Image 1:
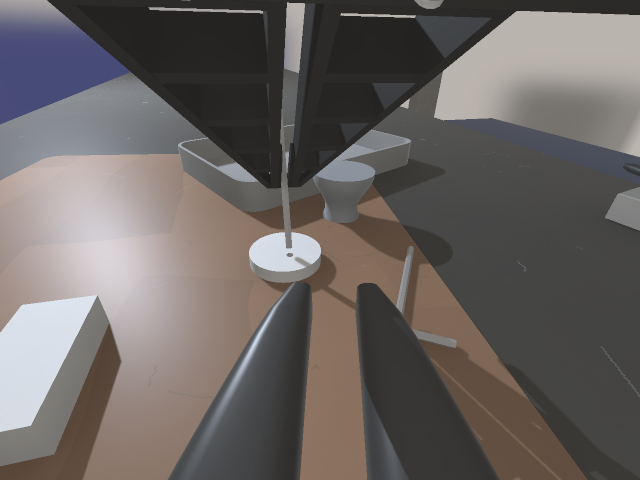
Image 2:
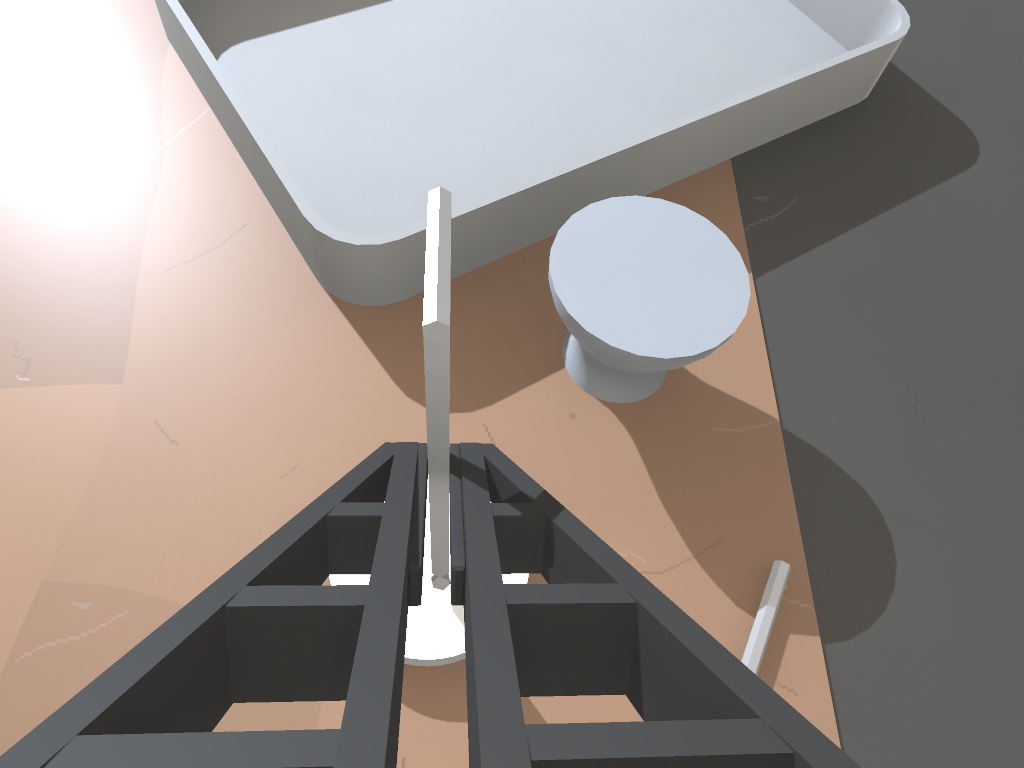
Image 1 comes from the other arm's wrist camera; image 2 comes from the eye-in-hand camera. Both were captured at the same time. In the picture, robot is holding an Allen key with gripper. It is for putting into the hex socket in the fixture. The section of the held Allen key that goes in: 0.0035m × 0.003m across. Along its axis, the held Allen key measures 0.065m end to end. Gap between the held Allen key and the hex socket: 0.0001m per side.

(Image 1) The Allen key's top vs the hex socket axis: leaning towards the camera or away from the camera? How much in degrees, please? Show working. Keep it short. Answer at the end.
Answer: Tip at (289, 247)
50 mm back along its center line: (281, 144)
If it were straight, that would be at (285, 147)
The difference has a component of 5.0 px away from the camera
At about 0.62 px/mm, that's 5.0 / 0.62 = 8.1 mm
Its top leans asin(8.1 / 50) = 9° that way, so its tip points towards the camera
Answer: 9 degrees away
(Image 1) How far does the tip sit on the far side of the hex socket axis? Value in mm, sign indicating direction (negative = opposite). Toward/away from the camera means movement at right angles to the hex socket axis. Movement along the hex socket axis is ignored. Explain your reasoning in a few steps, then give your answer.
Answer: Image 1: tip at (289, 247), hex socket at (290, 254)
Image 2: tip at (440, 569), hex socket at (441, 580)
Let g be the gap along the axis, d the offset away from image 1's camera, and s the offset to the right in image 1
s ≈ -0.3 mm
In image 1 it looks 3.7 mm out along the axis: 0.83 g + 0.56 d = 3.7
In image 2 it looks 1.9 mm out along the axis: 0.26 g + 0.97 d - 0.02 s = 1.9
Solving: g = 3.8 mm, d = 0.9 mm
Answer: 0.9
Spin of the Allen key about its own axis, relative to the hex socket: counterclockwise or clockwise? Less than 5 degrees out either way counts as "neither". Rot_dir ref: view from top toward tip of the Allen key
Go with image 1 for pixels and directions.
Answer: Clockwise
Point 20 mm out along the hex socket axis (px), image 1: (288, 219)
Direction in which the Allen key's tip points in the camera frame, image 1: [0.03, 0.92, 0.38]
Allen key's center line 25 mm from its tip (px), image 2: (439, 496)
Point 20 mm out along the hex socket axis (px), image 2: (443, 546)
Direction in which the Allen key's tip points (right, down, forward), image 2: [-0.07, 0.63, 0.77]
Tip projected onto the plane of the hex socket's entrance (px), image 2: (439, 574)
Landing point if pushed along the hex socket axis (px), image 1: (289, 253)
